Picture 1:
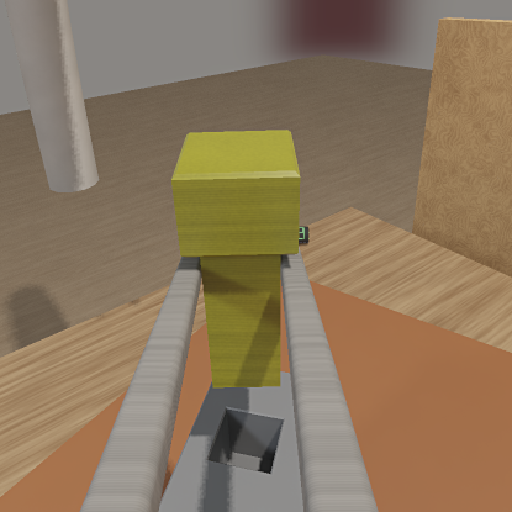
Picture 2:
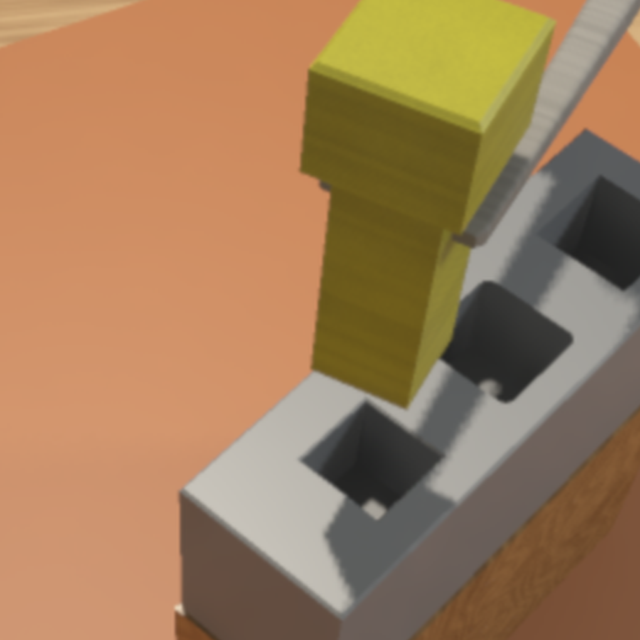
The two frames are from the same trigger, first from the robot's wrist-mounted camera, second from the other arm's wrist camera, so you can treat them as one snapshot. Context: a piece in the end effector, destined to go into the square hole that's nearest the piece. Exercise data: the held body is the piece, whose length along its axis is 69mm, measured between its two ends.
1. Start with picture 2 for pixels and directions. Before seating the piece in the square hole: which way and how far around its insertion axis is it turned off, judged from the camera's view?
counterclockwise 14.3°

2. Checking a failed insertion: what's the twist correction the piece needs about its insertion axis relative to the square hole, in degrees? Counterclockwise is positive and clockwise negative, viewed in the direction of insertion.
-14.3°

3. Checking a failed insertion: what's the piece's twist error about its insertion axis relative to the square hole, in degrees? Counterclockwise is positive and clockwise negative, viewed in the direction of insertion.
14.3°

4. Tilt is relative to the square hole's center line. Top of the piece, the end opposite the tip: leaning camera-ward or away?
Away

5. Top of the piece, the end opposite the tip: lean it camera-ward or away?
Camera-ward

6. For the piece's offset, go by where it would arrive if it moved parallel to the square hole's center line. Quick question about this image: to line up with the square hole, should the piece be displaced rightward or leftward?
It should be displaced rightward.
